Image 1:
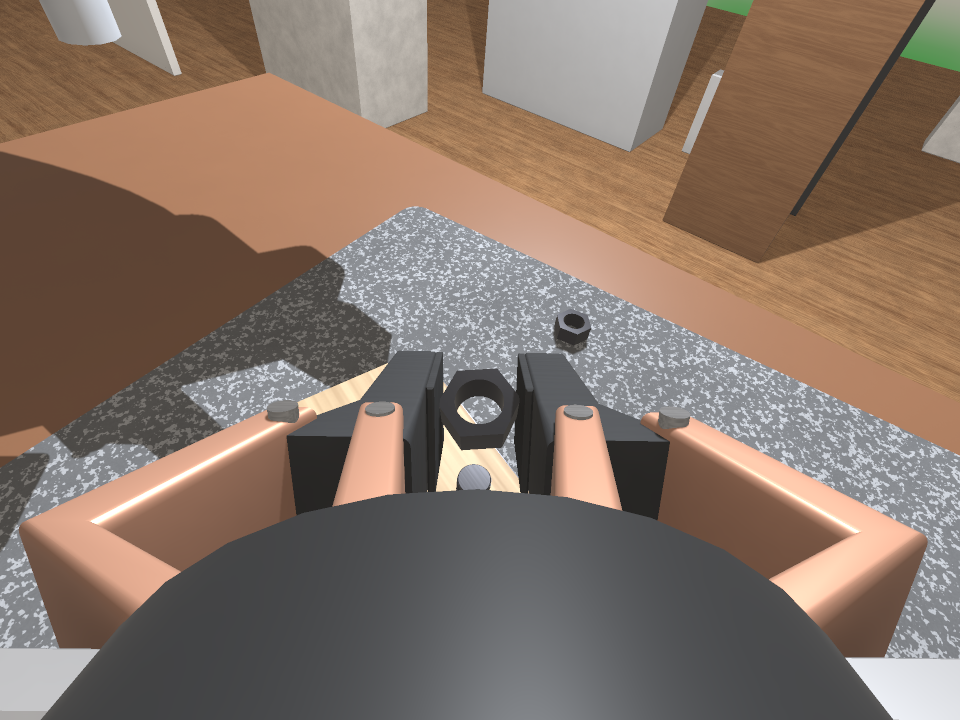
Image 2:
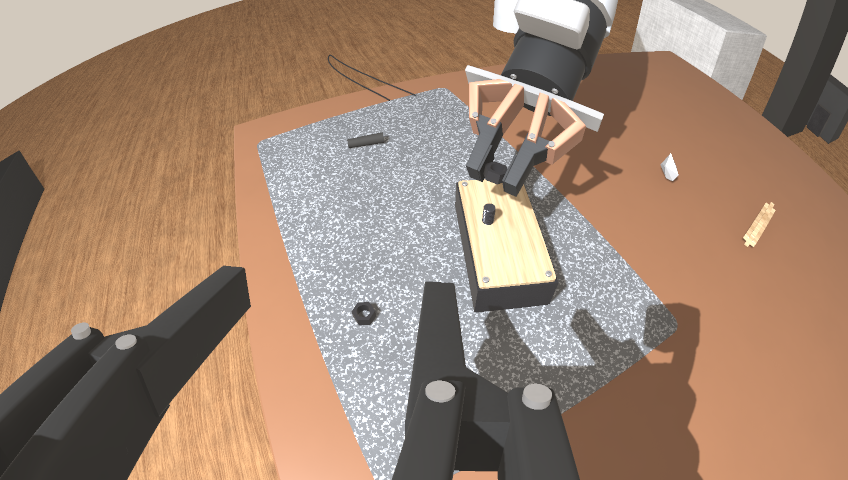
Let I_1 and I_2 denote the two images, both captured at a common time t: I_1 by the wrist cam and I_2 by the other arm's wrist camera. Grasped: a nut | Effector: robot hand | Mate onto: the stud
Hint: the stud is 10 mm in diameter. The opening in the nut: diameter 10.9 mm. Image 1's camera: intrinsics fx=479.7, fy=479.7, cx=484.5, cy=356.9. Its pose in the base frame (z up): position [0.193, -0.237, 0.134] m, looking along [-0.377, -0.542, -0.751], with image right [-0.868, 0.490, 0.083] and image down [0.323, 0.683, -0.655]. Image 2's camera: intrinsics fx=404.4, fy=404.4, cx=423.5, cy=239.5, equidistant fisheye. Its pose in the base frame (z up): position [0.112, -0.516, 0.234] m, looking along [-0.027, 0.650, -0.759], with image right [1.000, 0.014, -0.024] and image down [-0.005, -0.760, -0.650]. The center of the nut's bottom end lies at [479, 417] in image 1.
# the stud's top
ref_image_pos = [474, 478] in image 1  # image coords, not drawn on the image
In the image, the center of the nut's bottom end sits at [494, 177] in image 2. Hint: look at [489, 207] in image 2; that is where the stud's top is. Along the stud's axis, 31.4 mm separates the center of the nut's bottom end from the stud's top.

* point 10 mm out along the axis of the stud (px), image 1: [476, 461]
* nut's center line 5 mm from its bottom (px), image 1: [479, 407]
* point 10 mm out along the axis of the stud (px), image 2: [490, 198]
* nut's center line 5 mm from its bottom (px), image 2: [496, 172]
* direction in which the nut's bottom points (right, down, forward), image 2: [-0.12, 0.73, 0.67]
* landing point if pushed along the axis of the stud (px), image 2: [490, 207]
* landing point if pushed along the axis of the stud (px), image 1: [471, 478]
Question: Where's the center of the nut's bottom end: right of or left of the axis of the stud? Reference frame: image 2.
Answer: right
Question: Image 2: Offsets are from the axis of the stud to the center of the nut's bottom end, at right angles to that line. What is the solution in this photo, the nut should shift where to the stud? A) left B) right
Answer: A
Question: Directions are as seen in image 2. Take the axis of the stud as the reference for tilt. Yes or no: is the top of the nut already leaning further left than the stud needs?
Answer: no
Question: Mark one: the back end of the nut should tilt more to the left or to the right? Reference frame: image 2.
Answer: left
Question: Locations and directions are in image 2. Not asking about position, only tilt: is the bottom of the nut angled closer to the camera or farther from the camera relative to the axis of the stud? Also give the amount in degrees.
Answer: 8° closer
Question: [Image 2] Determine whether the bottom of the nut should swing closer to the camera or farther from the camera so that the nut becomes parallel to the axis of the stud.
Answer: farther
